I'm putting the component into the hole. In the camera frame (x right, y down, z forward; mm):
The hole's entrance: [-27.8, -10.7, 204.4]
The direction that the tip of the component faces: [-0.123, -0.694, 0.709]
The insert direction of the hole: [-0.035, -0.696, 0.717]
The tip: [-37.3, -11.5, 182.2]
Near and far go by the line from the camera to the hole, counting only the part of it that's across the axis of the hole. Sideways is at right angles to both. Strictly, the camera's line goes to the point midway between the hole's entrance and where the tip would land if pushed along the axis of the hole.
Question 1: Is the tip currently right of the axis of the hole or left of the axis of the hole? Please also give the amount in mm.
13 mm left
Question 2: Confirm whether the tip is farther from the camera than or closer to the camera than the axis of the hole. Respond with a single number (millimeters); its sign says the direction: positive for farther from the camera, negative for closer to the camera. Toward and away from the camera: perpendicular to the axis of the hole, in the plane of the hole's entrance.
-14
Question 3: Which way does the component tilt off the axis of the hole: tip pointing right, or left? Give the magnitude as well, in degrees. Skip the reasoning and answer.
5.0° left
